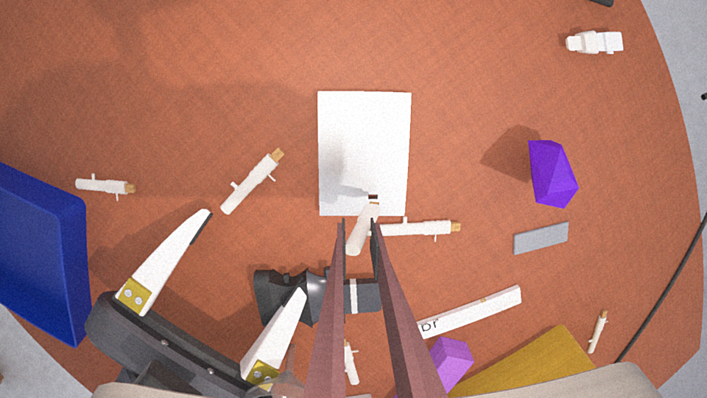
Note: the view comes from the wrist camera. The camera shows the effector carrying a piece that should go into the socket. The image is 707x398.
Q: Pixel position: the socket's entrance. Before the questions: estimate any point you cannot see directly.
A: (372, 196)
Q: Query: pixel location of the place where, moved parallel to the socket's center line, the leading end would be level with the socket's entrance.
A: (372, 197)
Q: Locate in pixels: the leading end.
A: (374, 203)
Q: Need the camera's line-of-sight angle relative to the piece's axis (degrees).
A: 23.8°
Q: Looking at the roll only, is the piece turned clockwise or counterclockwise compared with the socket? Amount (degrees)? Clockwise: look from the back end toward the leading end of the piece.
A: Can't tell exactly from this view: probably between 17.0° clockwise and 11.0° counterclockwise. I'd look again from closer, or from another side.
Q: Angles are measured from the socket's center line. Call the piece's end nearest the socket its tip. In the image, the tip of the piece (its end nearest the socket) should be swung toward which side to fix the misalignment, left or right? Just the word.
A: left
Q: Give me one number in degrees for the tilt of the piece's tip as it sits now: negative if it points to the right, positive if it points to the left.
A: -15.4°
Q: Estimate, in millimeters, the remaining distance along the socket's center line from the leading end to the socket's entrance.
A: 11.5 mm
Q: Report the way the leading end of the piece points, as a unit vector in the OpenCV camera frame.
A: [0.24, -0.35, 0.91]
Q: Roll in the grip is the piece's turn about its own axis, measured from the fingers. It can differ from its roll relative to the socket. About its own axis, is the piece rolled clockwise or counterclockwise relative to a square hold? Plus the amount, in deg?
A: Hard to tell from this view: somewhere between 22.0° clockwise and 6.0° counterclockwise. A closer look or another angle would help.
